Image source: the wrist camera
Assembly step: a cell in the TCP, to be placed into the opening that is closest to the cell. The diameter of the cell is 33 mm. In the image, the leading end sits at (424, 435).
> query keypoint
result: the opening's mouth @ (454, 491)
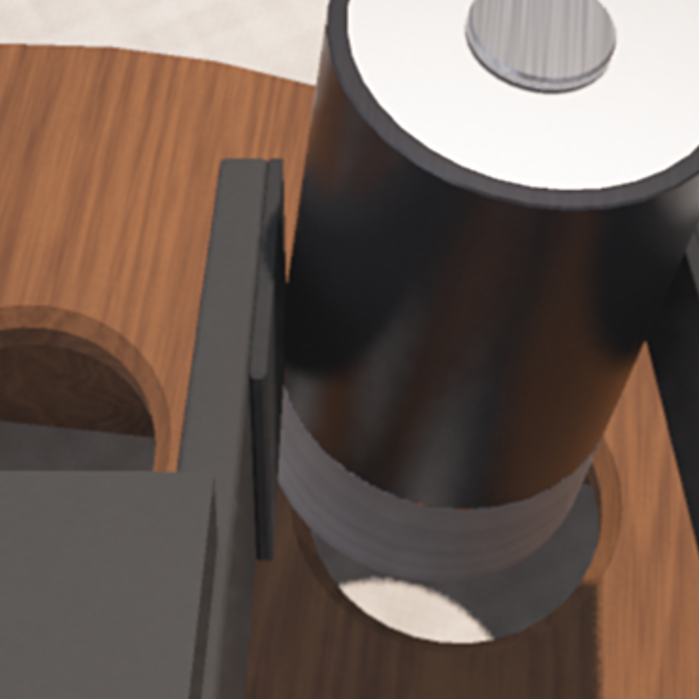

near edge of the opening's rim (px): (444, 634)
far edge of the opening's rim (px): (464, 362)
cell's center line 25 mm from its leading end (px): (464, 299)

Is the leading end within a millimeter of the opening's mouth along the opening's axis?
no
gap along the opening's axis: 19.4 mm
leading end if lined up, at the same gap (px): (462, 410)
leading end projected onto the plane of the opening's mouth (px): (420, 514)

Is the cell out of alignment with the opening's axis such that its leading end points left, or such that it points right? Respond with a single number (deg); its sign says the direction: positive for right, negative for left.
-6

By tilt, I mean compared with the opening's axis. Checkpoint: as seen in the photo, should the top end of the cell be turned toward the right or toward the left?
left

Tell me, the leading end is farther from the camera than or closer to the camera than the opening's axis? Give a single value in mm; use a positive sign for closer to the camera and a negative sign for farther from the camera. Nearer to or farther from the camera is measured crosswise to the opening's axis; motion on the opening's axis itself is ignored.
3.3

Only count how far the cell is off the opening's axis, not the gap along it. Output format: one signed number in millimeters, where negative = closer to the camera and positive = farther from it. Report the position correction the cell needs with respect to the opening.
3.3

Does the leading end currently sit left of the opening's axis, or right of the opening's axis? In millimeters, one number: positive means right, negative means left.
-3.7

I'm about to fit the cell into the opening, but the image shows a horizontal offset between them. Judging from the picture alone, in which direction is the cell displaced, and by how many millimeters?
Left, 3.7 mm.

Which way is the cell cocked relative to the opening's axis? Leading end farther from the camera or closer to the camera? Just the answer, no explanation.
closer
